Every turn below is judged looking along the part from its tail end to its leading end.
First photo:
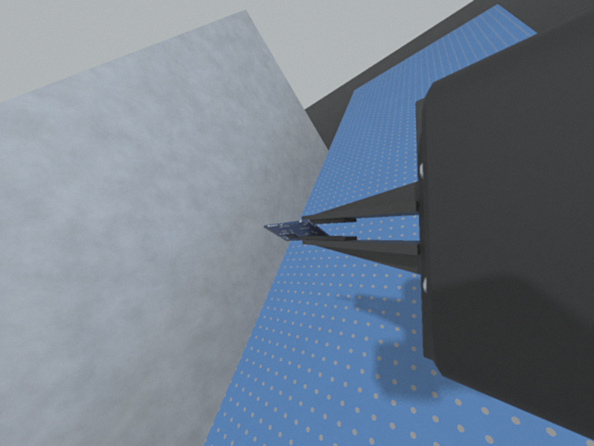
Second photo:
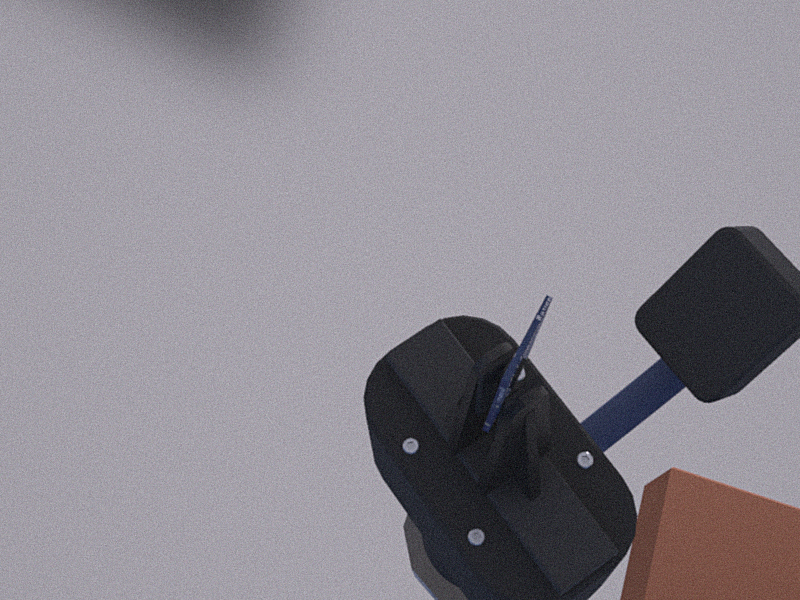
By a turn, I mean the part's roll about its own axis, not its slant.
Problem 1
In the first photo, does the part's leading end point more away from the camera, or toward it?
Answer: away
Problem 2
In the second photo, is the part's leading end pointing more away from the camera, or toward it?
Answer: toward
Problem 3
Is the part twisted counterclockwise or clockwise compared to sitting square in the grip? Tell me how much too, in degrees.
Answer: 27° clockwise
